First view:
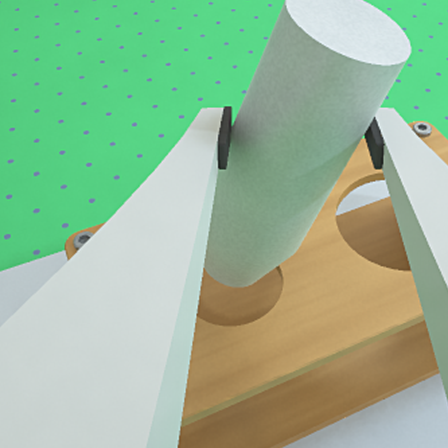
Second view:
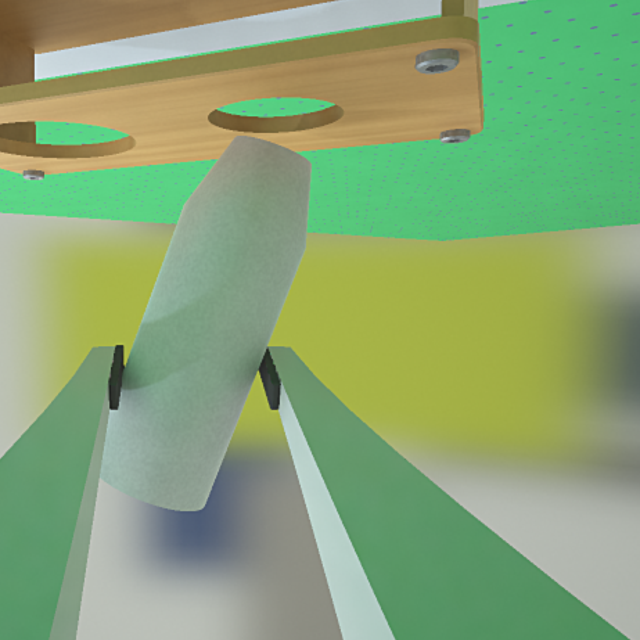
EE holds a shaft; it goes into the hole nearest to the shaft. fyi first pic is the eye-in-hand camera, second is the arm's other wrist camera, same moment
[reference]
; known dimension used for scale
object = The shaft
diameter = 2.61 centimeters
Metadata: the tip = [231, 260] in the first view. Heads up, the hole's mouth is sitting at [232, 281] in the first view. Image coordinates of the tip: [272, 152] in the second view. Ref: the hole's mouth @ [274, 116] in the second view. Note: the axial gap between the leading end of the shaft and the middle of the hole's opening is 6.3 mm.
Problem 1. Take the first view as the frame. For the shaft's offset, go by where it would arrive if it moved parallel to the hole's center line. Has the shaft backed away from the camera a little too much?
Yes
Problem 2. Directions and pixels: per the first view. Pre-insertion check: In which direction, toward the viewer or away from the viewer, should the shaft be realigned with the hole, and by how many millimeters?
Toward the viewer, 1.7 mm
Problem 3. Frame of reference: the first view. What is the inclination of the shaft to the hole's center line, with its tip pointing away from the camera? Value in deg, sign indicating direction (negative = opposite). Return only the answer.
-0.7
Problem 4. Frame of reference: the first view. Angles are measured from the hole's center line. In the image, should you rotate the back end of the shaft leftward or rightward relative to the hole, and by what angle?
Leftward, 20.5°
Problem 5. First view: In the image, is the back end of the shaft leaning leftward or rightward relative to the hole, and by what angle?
Rightward, 20.5°
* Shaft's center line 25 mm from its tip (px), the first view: [265, 192]
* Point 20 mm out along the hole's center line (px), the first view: [228, 230]
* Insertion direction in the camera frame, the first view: [0.00, 0.76, 0.65]
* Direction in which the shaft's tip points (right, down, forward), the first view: [-0.35, 0.74, 0.57]
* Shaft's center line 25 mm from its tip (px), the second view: [227, 271]
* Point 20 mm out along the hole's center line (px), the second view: [273, 220]
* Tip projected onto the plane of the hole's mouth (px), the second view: [273, 119]
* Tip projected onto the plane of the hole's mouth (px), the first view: [232, 276]
